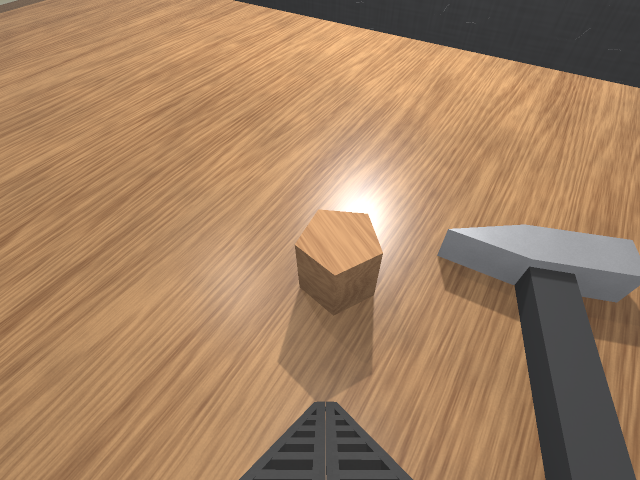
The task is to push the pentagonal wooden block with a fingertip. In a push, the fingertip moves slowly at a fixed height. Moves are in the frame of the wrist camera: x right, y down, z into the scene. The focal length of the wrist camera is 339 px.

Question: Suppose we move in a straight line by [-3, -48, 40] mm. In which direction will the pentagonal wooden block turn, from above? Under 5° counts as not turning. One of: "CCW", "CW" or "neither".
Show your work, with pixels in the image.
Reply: The push goes from [325, 406] to [318, 282].
In the image, it goes mostly up.
The center of mass is at [338, 261]. Projected to the push's height, it's at [337, 276].
The push's line passes left of the center of mass.
Pushing up, left of the center of mass, turns it clockwise.
Answer: CW
